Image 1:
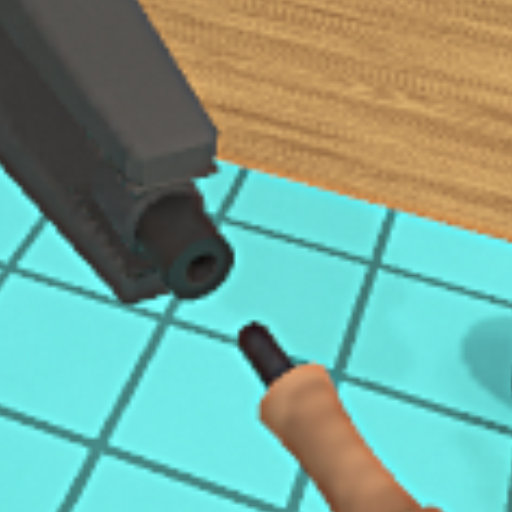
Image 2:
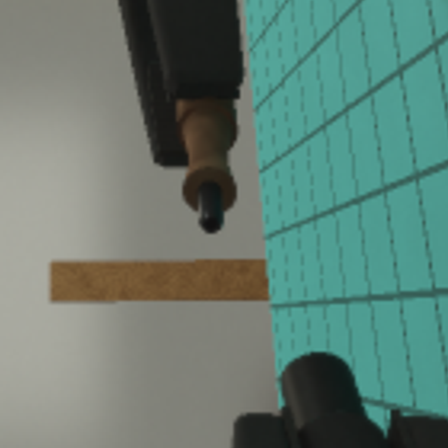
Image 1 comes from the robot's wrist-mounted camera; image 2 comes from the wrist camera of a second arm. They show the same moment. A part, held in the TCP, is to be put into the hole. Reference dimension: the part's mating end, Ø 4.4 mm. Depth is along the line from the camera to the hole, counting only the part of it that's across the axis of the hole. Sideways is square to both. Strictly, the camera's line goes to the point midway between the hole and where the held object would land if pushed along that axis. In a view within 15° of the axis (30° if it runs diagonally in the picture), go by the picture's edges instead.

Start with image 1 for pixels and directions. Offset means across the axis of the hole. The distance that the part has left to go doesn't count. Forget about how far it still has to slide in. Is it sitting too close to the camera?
Yes

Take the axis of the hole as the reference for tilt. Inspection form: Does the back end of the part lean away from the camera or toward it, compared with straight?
The back end leans 8° away from the camera.
